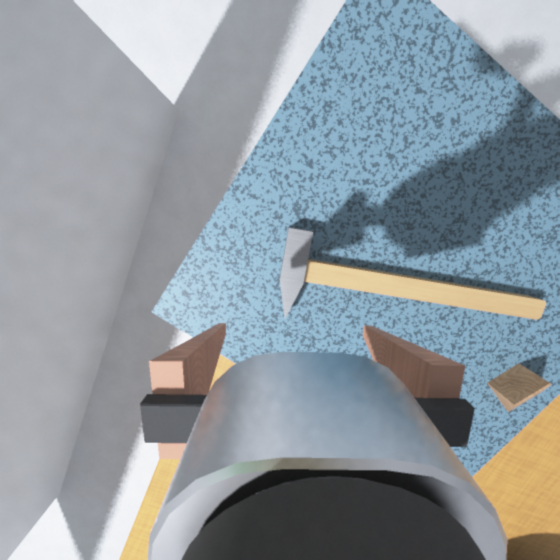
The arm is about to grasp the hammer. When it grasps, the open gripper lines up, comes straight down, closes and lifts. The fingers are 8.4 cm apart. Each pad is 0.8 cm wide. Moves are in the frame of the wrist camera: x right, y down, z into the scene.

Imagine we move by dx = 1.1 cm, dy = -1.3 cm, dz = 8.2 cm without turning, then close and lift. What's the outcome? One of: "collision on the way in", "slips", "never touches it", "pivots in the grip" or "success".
success

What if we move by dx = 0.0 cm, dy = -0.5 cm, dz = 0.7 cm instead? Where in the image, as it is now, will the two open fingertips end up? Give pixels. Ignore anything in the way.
(227, 318) and (360, 320)

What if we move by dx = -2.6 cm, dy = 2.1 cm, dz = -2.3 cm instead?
(167, 375) and (326, 378)

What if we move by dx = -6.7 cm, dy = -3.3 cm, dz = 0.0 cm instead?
(115, 274) and (253, 276)

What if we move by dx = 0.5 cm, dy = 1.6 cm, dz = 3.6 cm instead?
(241, 341) and (355, 342)

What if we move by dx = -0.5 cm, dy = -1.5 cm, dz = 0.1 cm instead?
(217, 303) and (353, 305)

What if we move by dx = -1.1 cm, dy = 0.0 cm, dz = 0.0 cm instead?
(208, 328) and (345, 330)

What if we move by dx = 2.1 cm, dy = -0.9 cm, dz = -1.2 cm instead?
(259, 315) and (406, 317)

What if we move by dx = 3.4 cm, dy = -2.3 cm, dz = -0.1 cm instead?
(281, 290) and (419, 292)
